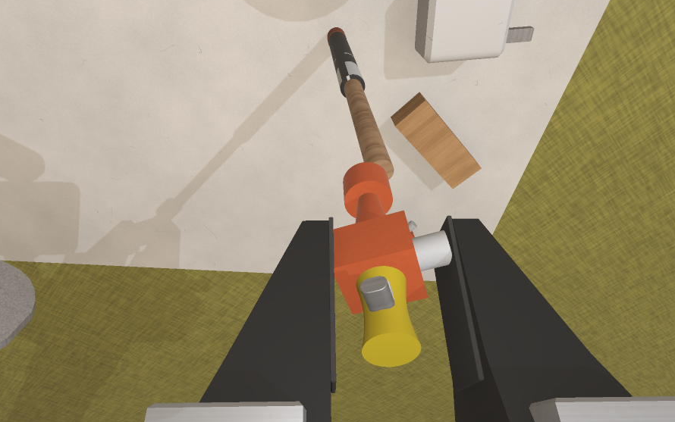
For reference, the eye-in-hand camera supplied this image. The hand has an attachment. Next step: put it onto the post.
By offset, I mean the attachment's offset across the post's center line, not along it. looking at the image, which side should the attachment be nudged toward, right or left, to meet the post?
right
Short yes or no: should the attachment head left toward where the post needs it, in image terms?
No
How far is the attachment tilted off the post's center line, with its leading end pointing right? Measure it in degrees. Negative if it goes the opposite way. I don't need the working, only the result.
3
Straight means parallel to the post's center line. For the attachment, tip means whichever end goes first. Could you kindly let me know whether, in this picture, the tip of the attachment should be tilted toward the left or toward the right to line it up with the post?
The tip should be tilted toward the left.
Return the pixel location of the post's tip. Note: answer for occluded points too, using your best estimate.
(380, 171)
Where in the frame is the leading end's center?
(365, 181)
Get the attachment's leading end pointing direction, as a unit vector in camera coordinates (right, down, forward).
[-0.01, -0.62, 0.79]
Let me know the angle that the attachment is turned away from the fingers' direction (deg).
21
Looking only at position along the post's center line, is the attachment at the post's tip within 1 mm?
Yes
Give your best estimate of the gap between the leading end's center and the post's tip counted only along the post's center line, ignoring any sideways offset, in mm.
0
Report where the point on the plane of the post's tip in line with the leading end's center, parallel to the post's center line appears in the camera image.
(365, 180)
